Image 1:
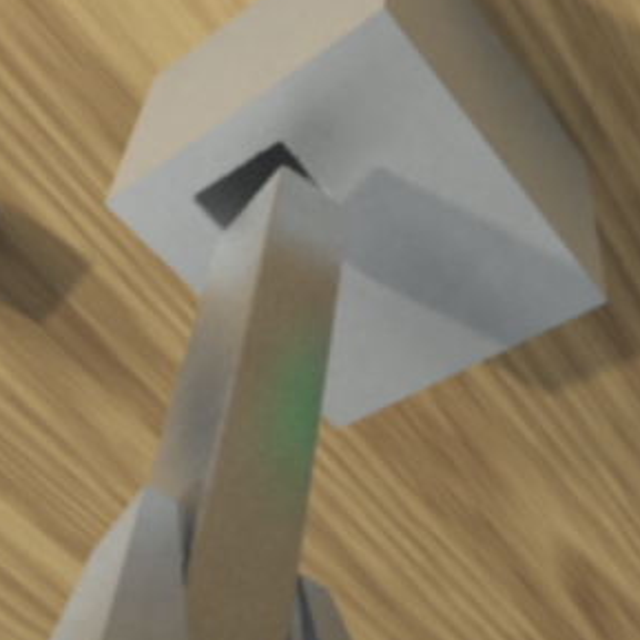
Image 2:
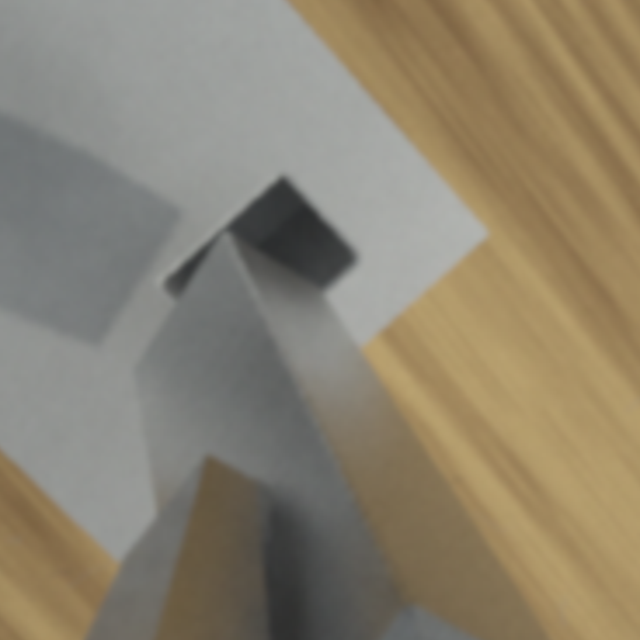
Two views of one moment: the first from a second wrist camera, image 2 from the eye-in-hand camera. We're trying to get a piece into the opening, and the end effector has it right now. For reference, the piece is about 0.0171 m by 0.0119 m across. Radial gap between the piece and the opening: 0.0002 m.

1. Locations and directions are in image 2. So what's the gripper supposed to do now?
Roll the piece 15° clockwise, as seen from its back end. Shift the piece 4 mm right and 4 mm toward the top of the picture. Then guide it straight in.
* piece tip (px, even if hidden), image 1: (282, 224)
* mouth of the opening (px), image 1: (261, 198)
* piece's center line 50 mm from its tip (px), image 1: (226, 481)
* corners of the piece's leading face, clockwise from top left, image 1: (284, 167), (345, 209), (281, 276), (222, 238)
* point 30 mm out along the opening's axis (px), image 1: (233, 326)
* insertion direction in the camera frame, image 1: [0.13, -0.69, 0.72]
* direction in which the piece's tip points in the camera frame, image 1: [0.14, -0.68, 0.72]
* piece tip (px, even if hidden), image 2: (227, 330)
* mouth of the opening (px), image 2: (260, 271)
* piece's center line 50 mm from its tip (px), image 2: (295, 504)
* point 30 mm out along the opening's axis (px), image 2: (294, 340)
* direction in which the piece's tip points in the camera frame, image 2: [-0.19, -0.23, 0.95]
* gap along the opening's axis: 11 mm
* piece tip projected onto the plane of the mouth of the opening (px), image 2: (218, 305)
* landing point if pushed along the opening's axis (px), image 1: (291, 181)
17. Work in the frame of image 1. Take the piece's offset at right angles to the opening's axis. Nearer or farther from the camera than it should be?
nearer
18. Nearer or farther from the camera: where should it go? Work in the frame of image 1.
farther
